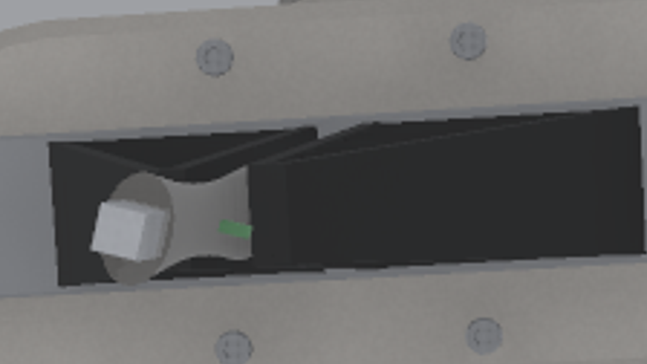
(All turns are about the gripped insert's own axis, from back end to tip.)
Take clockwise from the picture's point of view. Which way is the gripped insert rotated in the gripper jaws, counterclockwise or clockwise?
clockwise
